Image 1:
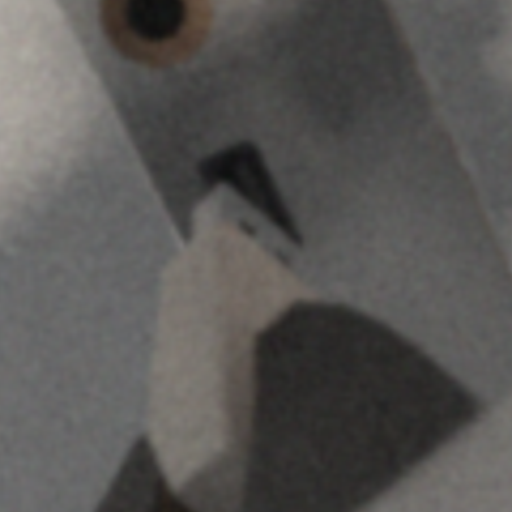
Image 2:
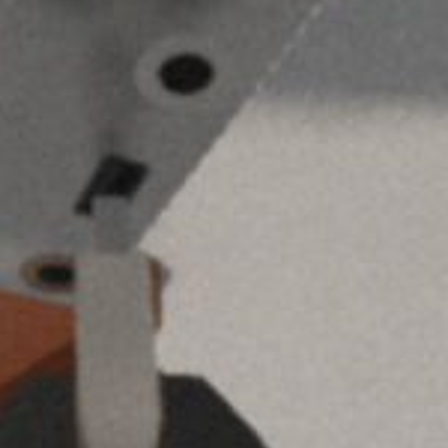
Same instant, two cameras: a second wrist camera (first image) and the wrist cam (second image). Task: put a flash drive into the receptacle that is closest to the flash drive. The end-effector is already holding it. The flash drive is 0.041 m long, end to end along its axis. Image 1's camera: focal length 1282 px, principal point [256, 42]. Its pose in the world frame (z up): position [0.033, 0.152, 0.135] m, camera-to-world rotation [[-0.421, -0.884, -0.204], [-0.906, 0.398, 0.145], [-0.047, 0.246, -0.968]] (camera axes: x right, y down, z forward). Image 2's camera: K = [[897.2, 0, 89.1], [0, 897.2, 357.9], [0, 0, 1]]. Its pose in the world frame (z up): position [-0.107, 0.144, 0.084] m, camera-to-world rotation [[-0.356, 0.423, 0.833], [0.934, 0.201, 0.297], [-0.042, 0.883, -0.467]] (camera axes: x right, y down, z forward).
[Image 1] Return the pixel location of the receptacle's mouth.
[250, 206]
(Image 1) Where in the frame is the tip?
[249, 229]
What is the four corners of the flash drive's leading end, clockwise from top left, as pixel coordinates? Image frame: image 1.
[193, 207], [223, 180], [304, 249], [274, 275]
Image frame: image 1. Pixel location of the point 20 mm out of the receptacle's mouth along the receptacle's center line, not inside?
[240, 283]
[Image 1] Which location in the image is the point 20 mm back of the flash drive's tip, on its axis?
[251, 342]
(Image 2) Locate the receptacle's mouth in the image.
[110, 190]
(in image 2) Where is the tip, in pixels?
[108, 227]
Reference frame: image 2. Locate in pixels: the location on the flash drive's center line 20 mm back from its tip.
[112, 341]
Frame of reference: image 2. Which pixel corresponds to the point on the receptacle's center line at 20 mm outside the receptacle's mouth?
[106, 309]
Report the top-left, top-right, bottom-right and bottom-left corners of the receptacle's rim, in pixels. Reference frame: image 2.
[111, 159], [144, 168], [110, 218], [79, 210]
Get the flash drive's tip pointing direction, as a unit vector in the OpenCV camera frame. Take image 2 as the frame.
[-0.02, -0.81, 0.59]
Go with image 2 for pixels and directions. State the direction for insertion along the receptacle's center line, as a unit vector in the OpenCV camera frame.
[0.04, -0.88, 0.47]
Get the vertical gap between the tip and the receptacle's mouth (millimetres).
6.7 mm
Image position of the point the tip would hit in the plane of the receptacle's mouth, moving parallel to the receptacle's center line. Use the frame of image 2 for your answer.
[109, 189]
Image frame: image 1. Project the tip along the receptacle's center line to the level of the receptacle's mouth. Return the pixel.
[252, 205]
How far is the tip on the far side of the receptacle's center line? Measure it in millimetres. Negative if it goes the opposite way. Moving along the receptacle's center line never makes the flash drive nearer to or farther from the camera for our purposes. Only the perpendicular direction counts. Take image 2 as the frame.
-0.1
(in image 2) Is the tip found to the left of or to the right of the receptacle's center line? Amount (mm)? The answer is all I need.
left, 0.2 mm
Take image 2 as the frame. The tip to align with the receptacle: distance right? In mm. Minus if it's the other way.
0.2
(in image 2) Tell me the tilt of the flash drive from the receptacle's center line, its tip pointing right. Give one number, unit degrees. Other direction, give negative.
-3.5
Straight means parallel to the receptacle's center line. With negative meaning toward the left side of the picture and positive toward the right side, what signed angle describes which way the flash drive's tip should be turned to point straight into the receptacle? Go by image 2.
+3.5°
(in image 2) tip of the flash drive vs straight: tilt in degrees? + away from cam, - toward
+8.2°
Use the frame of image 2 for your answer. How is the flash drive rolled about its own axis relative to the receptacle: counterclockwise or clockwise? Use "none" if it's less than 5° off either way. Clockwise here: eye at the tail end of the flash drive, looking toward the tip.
counterclockwise
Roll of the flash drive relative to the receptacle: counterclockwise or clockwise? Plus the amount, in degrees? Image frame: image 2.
counterclockwise, 20.5°
